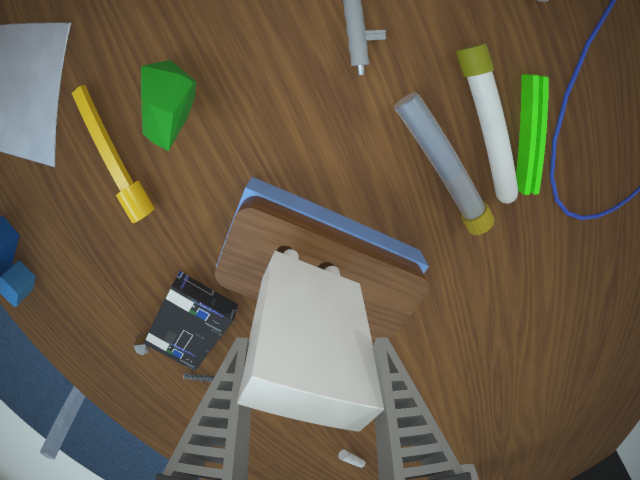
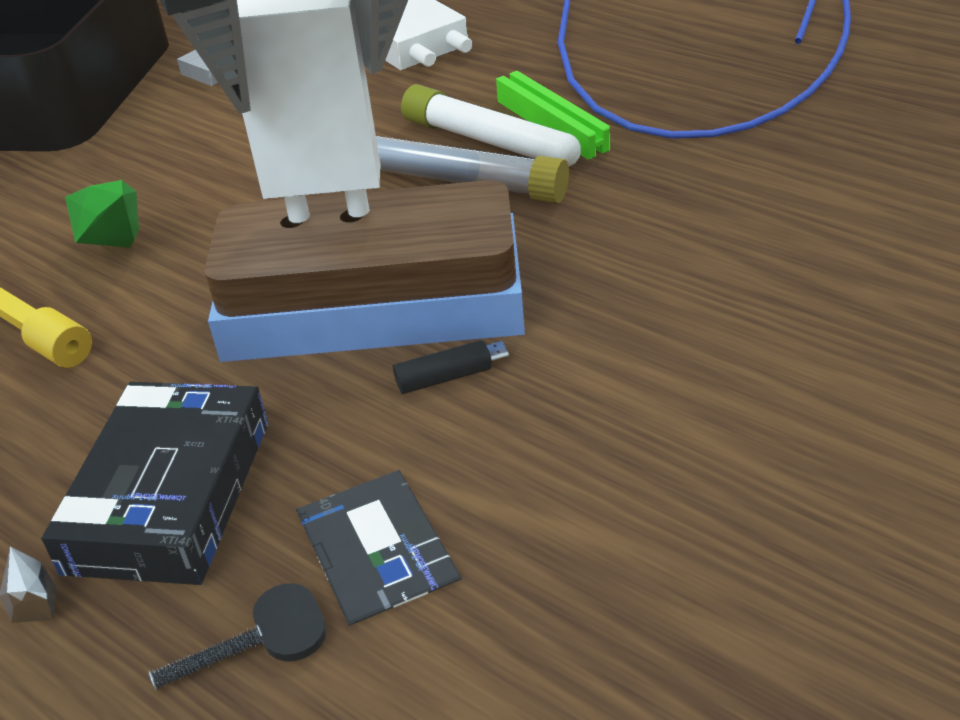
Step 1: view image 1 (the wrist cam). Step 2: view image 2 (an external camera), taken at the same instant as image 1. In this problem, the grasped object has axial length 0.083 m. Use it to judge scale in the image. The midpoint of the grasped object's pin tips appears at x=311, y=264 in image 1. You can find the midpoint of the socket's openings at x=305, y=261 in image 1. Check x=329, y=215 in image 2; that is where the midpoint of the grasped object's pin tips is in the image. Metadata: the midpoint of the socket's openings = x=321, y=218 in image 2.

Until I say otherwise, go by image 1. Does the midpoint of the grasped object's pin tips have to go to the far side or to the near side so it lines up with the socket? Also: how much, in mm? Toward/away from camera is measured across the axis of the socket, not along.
0.8 mm to the near side
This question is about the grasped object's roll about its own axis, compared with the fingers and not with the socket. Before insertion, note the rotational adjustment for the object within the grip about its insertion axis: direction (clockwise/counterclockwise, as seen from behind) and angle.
Counterclockwise, 24.7°
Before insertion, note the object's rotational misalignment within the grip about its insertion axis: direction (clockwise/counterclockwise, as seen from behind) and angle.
Clockwise, 24.7°
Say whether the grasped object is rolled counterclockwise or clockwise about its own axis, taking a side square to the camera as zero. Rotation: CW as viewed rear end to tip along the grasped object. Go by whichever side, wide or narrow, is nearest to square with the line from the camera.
Clockwise
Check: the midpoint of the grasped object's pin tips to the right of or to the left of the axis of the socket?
Right
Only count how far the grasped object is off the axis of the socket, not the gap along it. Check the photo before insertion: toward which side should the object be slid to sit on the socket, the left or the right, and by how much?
The left, 2.9 mm
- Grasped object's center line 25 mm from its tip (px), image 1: x=311, y=294
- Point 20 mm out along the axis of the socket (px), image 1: x=305, y=284
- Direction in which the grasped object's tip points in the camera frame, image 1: [-0.03, -0.45, 0.89]
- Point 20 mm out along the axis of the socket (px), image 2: x=312, y=172
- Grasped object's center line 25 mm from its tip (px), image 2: x=317, y=157
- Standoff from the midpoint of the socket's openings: 0.9 mm
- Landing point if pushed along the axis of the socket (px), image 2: x=329, y=217
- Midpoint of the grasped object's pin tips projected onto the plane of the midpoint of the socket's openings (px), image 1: x=311, y=263
